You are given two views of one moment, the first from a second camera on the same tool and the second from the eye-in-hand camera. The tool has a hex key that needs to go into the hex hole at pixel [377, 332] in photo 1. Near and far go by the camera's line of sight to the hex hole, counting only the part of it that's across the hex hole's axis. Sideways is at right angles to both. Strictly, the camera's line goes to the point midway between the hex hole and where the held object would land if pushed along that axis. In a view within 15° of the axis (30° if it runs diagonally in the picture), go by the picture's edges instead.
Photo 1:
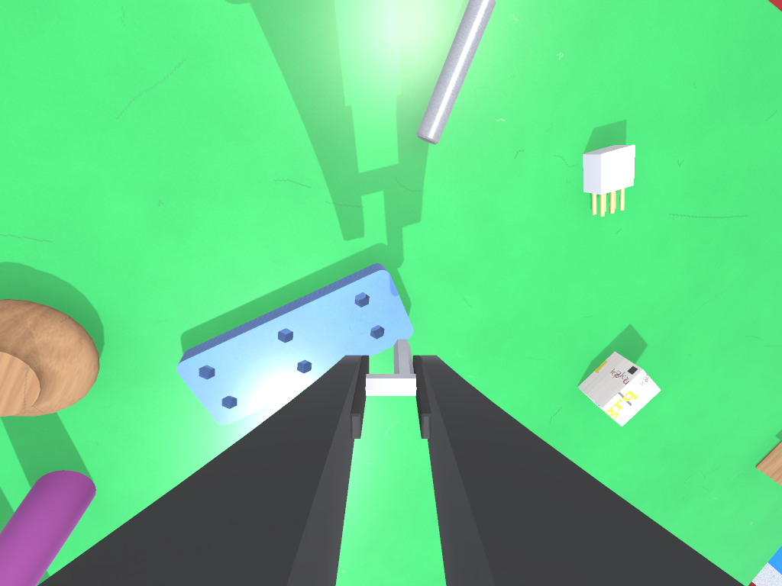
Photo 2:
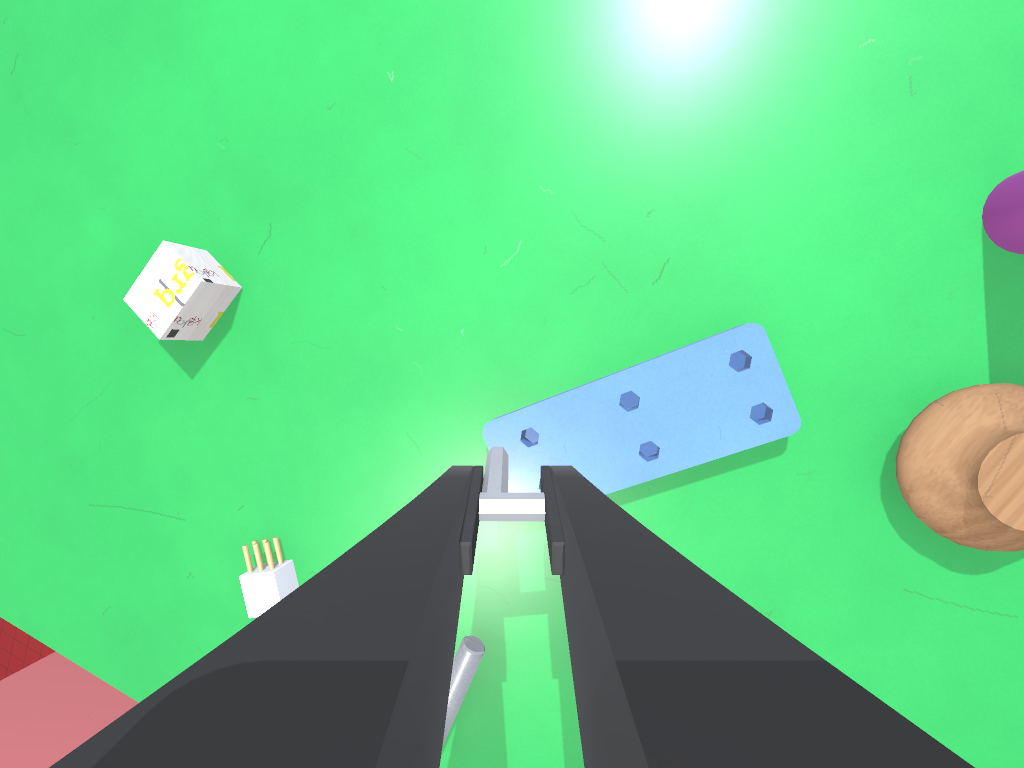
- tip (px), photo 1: [401, 345]
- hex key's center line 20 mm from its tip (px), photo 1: [403, 366]
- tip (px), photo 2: [497, 455]
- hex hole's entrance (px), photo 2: [529, 437]
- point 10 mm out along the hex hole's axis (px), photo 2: [523, 443]
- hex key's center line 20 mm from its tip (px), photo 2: [495, 482]
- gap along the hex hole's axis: 18 mm
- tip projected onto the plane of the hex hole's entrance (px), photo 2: [511, 443]
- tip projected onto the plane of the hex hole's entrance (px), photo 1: [391, 325]

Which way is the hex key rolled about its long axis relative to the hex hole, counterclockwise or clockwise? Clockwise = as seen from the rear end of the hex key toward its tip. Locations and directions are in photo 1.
clockwise

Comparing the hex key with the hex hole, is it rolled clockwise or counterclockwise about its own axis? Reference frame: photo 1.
clockwise

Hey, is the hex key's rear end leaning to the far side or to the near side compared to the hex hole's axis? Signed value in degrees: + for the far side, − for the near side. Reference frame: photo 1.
-13

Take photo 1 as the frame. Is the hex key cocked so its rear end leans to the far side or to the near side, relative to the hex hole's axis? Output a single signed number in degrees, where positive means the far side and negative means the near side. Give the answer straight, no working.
-13

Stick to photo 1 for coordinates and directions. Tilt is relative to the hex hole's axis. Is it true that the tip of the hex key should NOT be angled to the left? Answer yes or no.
no
